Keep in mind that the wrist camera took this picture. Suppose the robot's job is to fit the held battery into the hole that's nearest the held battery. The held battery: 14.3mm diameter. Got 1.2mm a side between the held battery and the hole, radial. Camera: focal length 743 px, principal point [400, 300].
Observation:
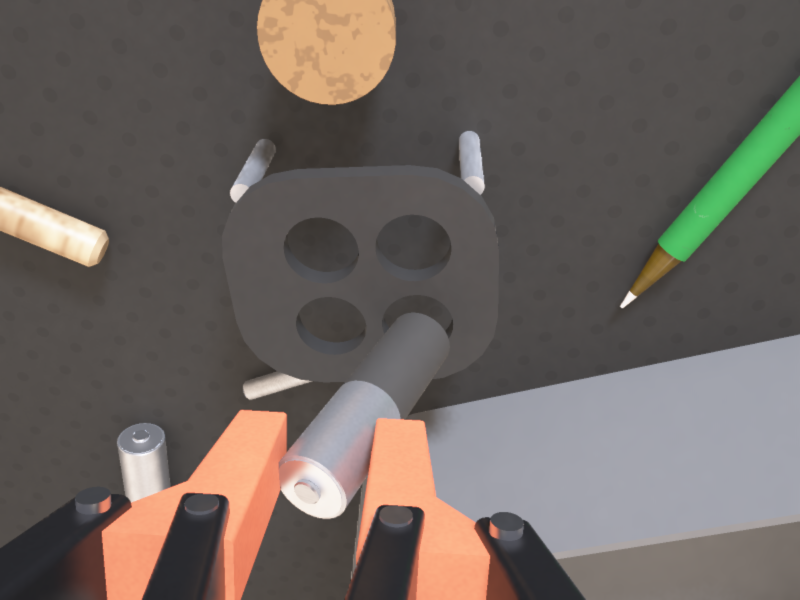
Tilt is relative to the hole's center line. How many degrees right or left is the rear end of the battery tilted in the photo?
22° left.

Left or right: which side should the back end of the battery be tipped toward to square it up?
Right

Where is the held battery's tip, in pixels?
[421, 339]

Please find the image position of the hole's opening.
[417, 324]

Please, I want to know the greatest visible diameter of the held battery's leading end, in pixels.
63 px

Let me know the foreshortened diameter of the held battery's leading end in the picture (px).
47 px

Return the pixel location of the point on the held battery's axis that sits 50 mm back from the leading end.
[309, 489]

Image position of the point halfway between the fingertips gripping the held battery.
[330, 447]

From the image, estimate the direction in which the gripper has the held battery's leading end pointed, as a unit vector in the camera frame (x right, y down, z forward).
[0.41, -0.49, 0.77]

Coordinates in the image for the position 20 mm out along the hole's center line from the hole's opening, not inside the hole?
[414, 379]

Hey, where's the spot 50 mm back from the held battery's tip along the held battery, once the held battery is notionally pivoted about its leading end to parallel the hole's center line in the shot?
[413, 512]

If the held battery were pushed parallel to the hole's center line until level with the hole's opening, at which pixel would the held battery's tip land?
[421, 324]
